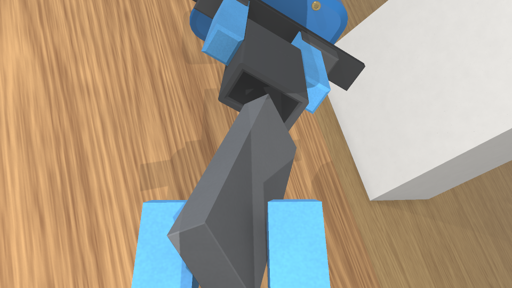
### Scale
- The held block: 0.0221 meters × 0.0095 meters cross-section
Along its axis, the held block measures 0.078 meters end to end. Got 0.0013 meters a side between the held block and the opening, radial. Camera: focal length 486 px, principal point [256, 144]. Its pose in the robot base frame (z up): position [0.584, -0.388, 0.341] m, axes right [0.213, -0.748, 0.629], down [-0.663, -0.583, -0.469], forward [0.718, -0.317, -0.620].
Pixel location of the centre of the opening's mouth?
[263, 100]
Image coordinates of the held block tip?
[270, 125]
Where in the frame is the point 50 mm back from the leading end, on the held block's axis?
[240, 200]
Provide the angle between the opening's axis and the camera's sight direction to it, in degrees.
25°
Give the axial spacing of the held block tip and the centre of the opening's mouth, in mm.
18 mm
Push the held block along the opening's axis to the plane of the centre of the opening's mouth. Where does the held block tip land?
[270, 103]
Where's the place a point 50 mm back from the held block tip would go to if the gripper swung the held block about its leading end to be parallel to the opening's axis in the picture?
[270, 215]
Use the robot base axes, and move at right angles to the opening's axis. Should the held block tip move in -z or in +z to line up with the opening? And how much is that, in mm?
-z, 1 mm
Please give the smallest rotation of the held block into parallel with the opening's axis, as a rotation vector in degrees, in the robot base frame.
[3, 2, 10]
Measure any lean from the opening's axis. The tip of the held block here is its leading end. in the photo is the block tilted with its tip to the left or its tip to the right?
right
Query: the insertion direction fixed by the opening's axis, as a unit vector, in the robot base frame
[0.96, 0.00, -0.28]
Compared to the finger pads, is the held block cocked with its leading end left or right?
right
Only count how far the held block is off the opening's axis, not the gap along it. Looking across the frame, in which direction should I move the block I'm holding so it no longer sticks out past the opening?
To the left.
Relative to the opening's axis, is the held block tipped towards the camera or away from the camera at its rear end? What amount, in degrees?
towards, 5°
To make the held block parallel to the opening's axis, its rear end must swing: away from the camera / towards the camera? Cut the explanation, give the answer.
away
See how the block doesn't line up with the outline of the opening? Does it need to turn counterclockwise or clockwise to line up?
counterclockwise
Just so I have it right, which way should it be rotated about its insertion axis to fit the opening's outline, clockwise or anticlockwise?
Anticlockwise
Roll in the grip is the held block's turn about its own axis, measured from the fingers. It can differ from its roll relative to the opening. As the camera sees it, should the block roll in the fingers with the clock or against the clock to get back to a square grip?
with the clock
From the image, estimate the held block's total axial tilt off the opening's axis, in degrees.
10°
